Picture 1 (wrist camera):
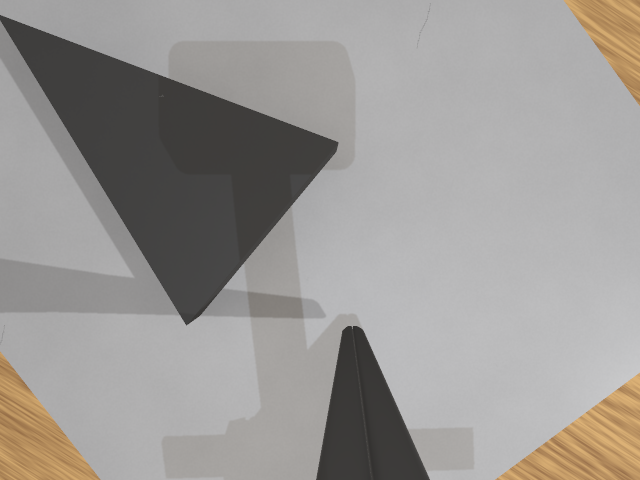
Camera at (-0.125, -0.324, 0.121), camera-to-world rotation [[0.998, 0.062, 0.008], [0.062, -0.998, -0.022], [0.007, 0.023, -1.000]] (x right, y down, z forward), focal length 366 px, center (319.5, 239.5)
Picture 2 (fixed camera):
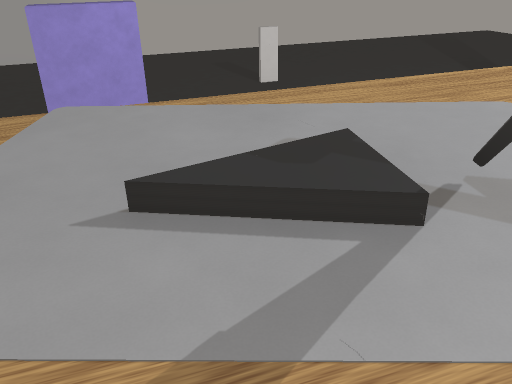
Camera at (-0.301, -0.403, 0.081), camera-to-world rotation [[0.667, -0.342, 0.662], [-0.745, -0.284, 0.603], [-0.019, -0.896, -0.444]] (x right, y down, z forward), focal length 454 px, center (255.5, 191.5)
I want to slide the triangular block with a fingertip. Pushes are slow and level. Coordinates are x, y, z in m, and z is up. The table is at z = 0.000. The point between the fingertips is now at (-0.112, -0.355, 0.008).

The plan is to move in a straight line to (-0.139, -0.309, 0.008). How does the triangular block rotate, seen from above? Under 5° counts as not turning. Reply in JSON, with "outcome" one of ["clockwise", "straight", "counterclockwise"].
{"outcome": "counterclockwise"}
